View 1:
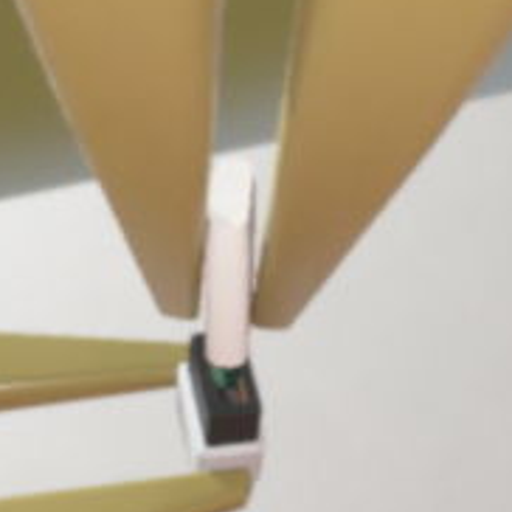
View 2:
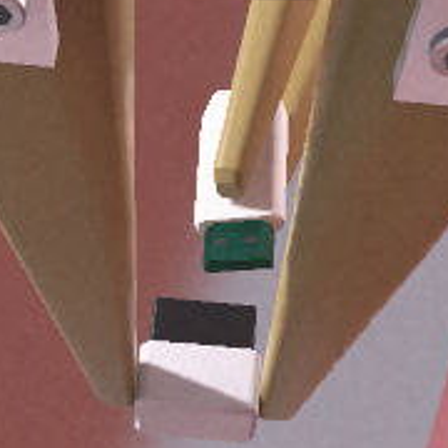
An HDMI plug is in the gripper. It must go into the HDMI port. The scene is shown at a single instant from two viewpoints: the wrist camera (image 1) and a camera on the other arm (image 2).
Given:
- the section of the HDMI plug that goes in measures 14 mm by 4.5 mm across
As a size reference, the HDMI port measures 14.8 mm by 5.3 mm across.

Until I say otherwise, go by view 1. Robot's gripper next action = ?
Swing the HDMI plug's rear end 4.0 degrees to the right, pivoting on its tip. Twist it 16.2 degrees anticlockwise, as seen from its rear end. Move the HDMI plug 5.7 mm away from the viewer. Then push it straight in.
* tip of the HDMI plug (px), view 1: [229, 358]
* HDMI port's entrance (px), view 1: [225, 371]
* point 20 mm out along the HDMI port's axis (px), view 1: [234, 303]
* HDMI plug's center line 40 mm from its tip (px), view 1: [231, 196]
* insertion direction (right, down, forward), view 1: [-0.08, 0.58, 0.81]
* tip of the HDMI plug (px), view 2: [236, 265]
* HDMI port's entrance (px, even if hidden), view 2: [204, 315]
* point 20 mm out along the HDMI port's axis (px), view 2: [211, 232]
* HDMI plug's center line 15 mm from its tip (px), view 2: [240, 201]
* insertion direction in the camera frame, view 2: [-0.07, 0.90, -0.43]
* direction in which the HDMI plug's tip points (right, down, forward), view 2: [-0.05, 0.93, -0.37]
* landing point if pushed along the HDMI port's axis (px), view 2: [233, 314]
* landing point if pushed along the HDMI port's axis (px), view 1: [224, 396]
